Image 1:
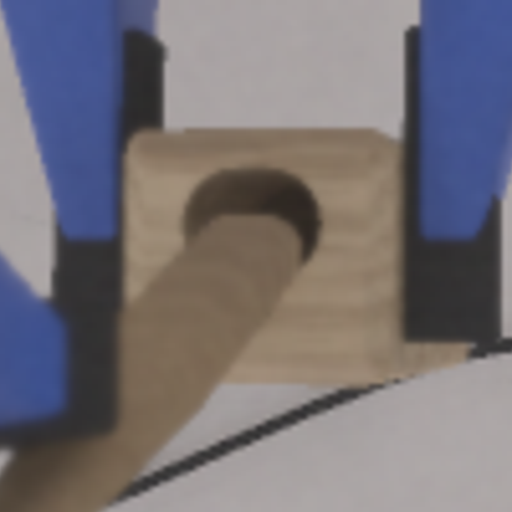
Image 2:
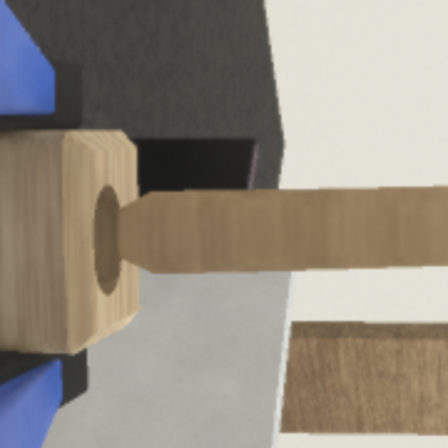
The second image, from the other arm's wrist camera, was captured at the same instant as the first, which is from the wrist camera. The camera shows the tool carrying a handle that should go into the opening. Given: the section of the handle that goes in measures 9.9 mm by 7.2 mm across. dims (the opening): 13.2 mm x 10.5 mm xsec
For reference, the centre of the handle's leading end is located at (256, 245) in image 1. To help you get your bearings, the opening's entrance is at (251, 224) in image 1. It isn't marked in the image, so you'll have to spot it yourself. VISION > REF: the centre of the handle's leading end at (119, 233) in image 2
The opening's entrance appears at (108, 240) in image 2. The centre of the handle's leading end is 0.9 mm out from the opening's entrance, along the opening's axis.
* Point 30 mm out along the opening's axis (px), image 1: (182, 212)
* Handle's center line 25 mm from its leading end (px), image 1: (205, 305)
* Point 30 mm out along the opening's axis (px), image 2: (357, 243)
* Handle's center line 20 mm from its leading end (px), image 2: (284, 230)
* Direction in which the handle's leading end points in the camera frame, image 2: [-0.97, 0.01, -0.24]
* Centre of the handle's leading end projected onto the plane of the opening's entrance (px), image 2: (112, 233)
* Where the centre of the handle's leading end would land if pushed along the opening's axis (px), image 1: (258, 245)
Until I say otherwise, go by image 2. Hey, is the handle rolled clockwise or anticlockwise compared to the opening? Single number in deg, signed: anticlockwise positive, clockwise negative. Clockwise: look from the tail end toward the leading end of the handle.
0
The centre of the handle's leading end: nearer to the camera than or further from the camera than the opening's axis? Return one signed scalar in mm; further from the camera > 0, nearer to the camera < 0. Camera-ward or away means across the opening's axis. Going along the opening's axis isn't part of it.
1.9
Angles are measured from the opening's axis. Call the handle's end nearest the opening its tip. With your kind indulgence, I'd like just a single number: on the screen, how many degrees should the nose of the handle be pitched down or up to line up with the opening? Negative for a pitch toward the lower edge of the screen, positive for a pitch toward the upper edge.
+2°
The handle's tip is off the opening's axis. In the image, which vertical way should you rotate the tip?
Up
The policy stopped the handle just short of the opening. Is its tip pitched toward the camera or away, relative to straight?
Its tip is pitched toward the camera.
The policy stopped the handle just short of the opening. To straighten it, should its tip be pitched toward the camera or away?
Its tip should be pitched away from the camera.
